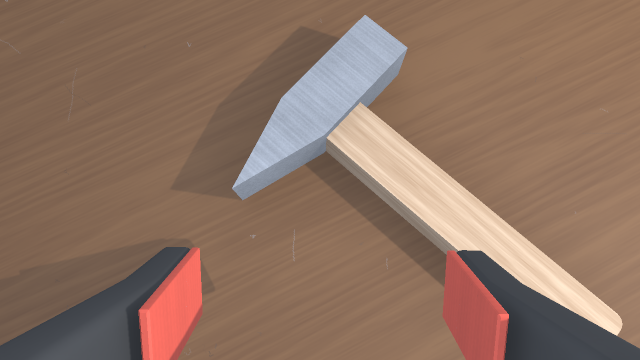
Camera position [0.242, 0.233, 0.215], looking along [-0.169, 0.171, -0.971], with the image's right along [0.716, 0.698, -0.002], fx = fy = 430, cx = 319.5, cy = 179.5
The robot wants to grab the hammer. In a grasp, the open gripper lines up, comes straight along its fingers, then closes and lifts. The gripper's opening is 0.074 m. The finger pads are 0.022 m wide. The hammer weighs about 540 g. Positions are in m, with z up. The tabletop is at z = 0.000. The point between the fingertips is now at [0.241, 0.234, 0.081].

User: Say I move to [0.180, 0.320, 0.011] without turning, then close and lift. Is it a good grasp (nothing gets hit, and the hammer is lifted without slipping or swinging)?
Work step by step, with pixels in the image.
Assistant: Open fingertips: [281, 77] and [423, 78]
Their height above the table: 0.011 m
Way in: clear.
The fingers overlap it by 0.023 m from their tips.
Width at the pads: 0.058 m
Once gripped, the pads press on it head-on.
Weight: about 540 g
Center of mass: [338, 112]
The pads can hold that.
Answer: Yes.
